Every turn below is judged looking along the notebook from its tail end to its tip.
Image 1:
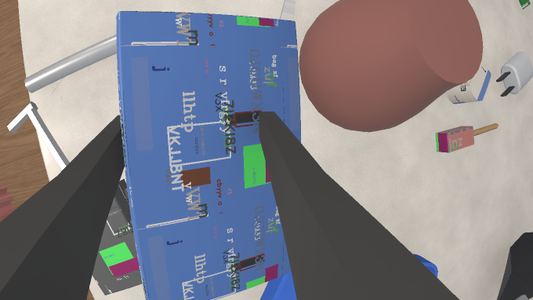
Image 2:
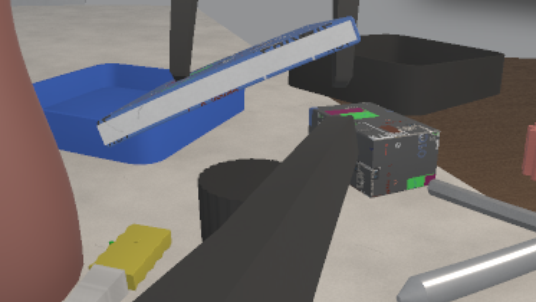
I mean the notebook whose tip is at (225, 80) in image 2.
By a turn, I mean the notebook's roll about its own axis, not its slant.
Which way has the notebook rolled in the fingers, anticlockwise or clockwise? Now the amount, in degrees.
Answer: Clockwise, 24°
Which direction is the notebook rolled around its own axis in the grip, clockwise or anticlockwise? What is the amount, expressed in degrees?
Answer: Clockwise, 24°
